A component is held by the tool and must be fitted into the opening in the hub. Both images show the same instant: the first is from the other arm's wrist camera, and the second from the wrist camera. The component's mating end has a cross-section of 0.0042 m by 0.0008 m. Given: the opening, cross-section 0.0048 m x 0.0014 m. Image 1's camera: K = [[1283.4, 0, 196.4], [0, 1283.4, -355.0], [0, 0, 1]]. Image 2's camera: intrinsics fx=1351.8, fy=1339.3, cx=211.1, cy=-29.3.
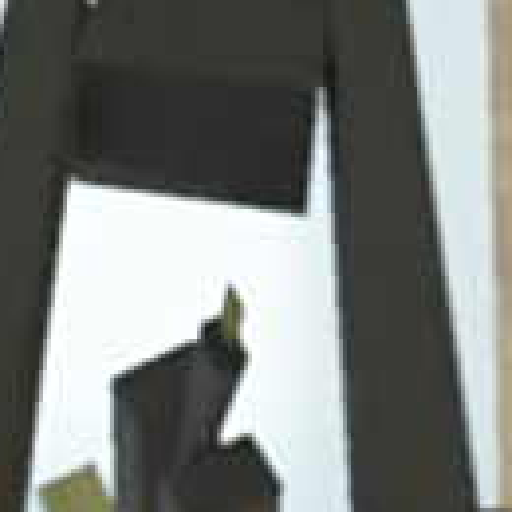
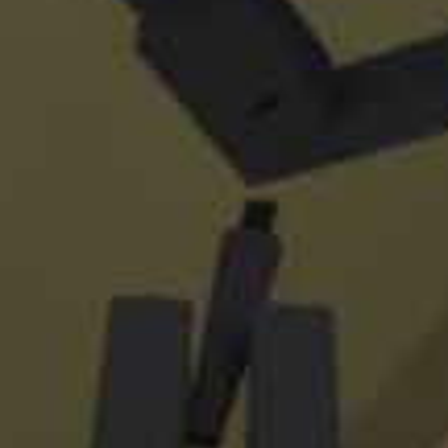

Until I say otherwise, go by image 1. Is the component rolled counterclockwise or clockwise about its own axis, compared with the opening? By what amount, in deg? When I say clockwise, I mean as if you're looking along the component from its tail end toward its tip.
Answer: Can't tell exactly from this view: somewhere between 49° clockwise and 18° clockwise. A closer look or another angle would help.
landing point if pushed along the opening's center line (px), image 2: (266, 106)
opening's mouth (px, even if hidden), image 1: (247, 162)

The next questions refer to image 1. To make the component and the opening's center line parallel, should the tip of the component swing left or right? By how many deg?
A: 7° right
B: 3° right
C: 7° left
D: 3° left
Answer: C

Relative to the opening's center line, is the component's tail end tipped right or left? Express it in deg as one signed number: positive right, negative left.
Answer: -7
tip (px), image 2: (262, 201)
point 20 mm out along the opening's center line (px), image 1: (238, 291)
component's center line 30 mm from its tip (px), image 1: (197, 442)

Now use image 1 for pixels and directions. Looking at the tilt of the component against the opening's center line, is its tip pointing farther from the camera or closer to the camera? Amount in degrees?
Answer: closer, 4°

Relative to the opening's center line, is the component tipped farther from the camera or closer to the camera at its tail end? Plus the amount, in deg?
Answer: farther, 4°
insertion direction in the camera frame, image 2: [0.06, -0.50, 0.87]
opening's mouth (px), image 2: (267, 107)
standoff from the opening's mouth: 2.1 cm
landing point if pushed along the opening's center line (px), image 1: (246, 162)
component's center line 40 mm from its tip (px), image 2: (202, 435)
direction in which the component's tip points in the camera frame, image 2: [0.18, -0.43, 0.88]

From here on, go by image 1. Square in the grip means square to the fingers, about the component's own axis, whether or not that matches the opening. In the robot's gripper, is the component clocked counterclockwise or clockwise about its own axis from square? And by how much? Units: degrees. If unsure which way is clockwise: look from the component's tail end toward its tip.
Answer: Hard to tell from this view: somewhere between 21° clockwise and 10° counterclockwise. I'd look again from closer, or from another side.
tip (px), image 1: (236, 295)
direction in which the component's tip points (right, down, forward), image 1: [0.15, -0.86, -0.48]
